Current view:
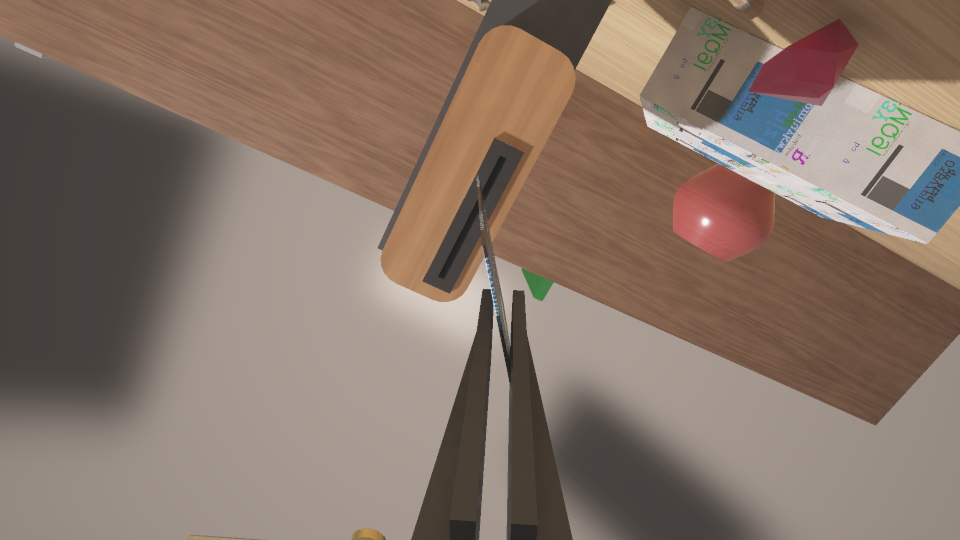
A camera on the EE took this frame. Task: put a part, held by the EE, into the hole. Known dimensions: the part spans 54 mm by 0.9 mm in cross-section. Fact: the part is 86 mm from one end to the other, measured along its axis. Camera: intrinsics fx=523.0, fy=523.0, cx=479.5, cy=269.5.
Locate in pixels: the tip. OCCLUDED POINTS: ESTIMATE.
(490, 241)
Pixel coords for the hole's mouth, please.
(471, 220)
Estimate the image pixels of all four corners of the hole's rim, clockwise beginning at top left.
(500, 155), (507, 158), (444, 279), (437, 276)
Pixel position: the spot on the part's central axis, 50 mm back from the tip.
(497, 292)
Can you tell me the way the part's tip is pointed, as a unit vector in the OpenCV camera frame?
[-0.02, -0.35, 0.94]
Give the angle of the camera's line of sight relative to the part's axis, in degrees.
18°
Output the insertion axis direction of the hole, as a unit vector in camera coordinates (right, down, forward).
[-0.02, -0.35, 0.94]
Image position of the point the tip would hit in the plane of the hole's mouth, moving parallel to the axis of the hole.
(489, 234)
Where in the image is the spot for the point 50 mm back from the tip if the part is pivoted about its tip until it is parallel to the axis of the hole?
(497, 292)
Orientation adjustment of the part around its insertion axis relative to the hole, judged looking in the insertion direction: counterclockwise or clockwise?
clockwise
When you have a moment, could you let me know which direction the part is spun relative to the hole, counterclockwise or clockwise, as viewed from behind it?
Counterclockwise
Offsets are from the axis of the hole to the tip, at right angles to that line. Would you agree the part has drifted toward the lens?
No
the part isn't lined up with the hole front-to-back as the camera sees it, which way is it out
back, away from the camera
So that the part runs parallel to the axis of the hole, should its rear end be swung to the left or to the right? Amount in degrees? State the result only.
0°
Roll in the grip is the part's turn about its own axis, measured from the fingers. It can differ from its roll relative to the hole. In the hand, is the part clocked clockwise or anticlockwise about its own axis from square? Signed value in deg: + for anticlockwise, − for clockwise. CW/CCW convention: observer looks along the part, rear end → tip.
+12
